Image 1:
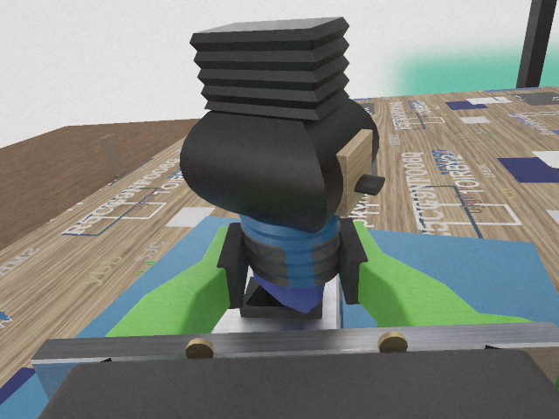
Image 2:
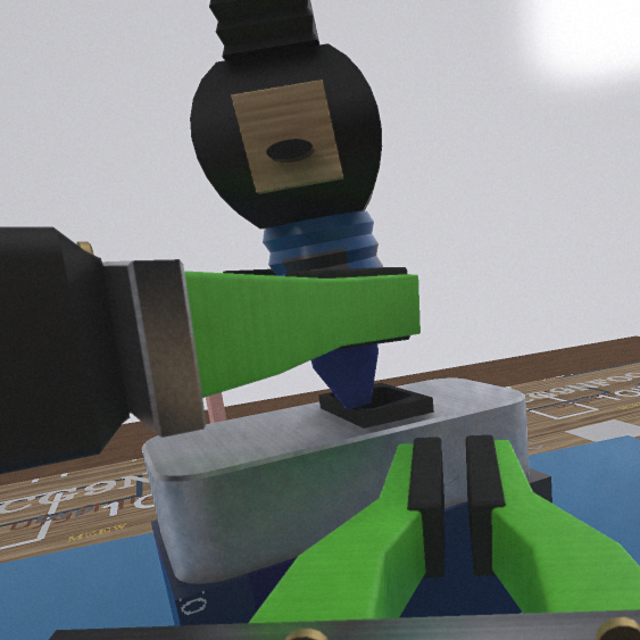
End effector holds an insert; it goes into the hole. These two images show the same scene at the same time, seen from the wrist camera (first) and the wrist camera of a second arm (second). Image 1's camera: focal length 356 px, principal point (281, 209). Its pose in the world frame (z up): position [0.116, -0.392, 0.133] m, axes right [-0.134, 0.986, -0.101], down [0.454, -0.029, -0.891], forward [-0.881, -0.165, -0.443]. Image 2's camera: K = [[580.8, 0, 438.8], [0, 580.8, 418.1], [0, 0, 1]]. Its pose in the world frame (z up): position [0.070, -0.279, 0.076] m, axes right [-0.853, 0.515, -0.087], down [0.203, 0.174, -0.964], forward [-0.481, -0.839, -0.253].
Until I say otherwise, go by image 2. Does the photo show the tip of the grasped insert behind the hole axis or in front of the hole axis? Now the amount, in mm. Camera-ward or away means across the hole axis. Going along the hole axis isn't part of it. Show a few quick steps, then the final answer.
Image 2: lower end at (358, 401), hole at (372, 395)
Image 1: lower end at (297, 303), hole at (283, 292)
Let g be the gap along the axis, d the offset away from image 2's camera, and s the offset to the right in image 2
s ≈ -3.6 mm
In image 2 it looks -1.0 mm out along the axis: 0.98 g + 0.2 d = -1.0
In image 1 it looks 4.8 mm across the axis (right is positive): -0.82 d + 0.57 s = 4.8
Solving: g = 0.7 mm, d = -8.4 mm
=> In front, 8.4 mm
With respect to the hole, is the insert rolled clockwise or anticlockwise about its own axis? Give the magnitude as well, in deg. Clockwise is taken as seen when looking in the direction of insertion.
Clockwise, 24°
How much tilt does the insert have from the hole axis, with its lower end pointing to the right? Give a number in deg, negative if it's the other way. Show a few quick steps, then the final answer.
Lower end at (358, 401)
50 mm back along its center line: (308, 185)
If it were straight, that would be at (331, 183)
The difference has a component of 22.9 px to the left
At about 4.6 px/mm, that's 22.9 / 4.6 = 5.0 mm
Its top leans asin(5.0 / 50) = 6° that way, so its lower end points to the right
=> 6
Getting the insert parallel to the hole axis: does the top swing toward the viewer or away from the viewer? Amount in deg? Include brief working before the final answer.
If it were straight, the insert would be seen about 78° from end-on
It's seen about 75° from end-on
Its top leans 78 - 75 = 3° toward the viewer, so its lower end points away from the viewer
=> Away, 3°
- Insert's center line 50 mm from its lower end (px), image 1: (283, 180)
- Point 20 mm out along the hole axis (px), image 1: (277, 247)
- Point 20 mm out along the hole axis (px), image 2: (363, 318)
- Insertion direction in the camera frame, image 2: [0.09, 0.96, 0.25]
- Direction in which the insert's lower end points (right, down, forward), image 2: [0.18, 0.93, 0.32]
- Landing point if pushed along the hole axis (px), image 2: (359, 404)
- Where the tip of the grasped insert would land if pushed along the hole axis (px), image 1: (298, 304)
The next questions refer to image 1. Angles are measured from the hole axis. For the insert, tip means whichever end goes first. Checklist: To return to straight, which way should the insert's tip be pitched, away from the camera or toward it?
The tip should be pitched 6° toward the camera.
